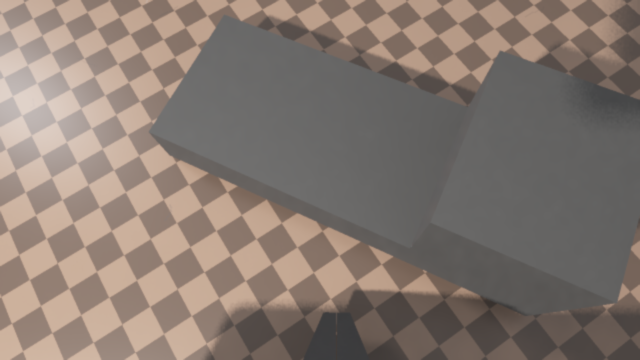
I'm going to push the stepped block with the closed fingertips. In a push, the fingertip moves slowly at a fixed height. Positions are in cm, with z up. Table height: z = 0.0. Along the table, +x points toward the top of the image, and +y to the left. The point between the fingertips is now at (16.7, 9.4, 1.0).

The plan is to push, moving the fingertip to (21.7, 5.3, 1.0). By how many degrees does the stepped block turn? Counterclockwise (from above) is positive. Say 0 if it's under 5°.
31
